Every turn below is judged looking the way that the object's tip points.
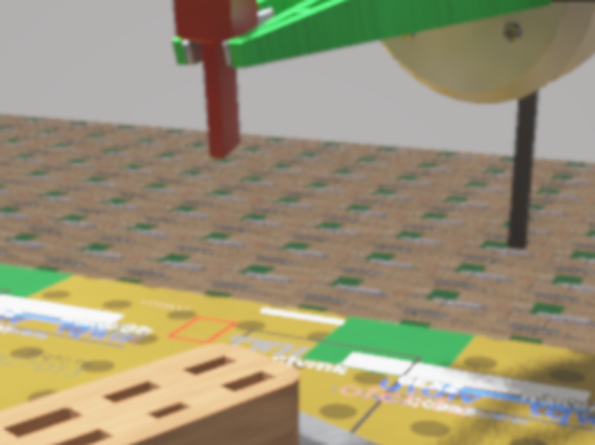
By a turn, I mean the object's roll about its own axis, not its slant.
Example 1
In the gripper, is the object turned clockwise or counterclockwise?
Counterclockwise
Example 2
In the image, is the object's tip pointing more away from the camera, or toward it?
Away
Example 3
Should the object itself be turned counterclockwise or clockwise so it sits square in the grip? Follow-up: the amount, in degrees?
Clockwise, 21°
